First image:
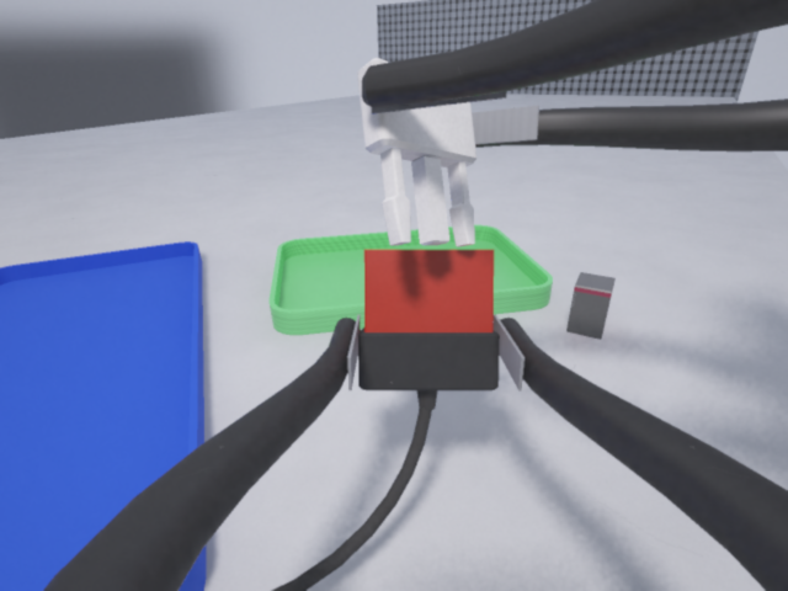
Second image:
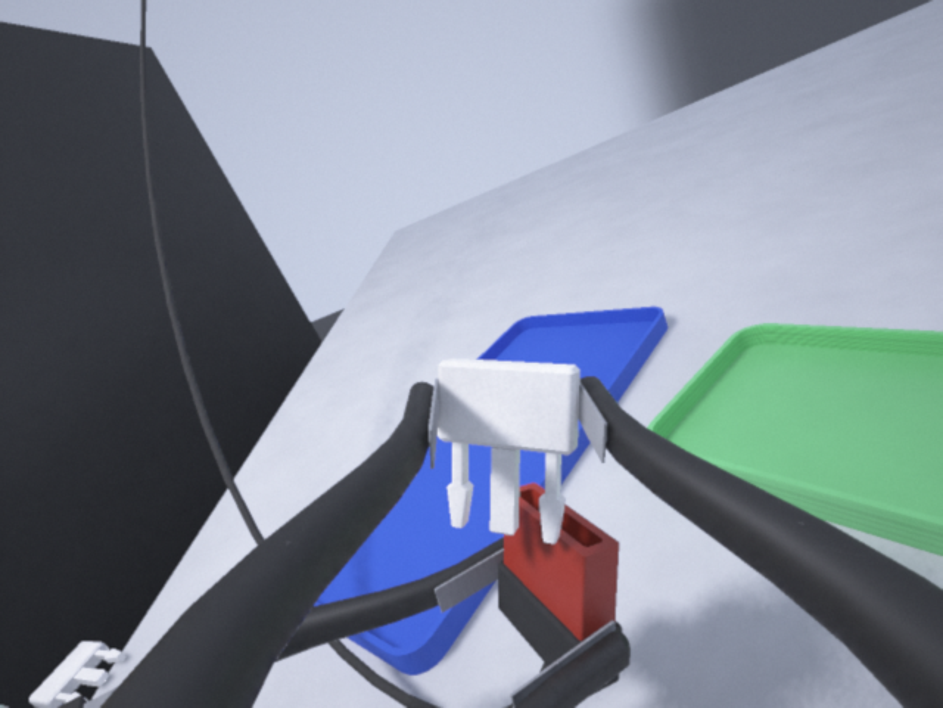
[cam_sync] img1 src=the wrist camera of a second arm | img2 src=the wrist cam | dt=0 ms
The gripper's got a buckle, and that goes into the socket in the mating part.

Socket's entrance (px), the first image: (427, 250)
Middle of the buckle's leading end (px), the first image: (435, 244)
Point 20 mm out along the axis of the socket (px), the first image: (428, 168)
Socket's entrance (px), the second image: (556, 515)
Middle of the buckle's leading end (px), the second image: (504, 530)
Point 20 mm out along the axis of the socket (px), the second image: (558, 433)
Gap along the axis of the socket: 1 mm
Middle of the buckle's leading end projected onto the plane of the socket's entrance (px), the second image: (504, 533)
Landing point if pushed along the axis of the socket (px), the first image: (435, 247)
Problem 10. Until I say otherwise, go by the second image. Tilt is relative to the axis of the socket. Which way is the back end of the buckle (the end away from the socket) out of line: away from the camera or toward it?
Away from the camera
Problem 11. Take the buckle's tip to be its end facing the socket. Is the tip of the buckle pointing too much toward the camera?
Yes
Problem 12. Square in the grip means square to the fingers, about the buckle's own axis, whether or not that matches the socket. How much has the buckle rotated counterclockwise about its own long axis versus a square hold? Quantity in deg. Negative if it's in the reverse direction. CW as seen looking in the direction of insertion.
-21
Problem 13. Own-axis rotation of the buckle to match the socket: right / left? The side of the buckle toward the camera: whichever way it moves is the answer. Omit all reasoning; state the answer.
Left
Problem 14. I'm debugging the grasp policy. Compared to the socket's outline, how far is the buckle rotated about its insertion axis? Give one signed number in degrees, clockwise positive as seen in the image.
-41°
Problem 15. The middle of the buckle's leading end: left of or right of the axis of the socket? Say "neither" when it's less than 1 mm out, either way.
Left
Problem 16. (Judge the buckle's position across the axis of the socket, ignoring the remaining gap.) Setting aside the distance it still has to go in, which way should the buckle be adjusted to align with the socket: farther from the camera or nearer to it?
Farther
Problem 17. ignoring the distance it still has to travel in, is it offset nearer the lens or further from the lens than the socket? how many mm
nearer the lens, 9 mm
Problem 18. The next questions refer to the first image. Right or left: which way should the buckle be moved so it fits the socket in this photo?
left
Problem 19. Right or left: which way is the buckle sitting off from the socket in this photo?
right
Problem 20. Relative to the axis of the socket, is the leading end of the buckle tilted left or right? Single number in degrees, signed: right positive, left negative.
7
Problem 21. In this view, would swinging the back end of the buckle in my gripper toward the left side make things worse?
Yes
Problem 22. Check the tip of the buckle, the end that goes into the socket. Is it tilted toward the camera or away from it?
Toward the camera
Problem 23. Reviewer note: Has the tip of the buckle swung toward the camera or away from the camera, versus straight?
The tip has swung 5° toward the camera.
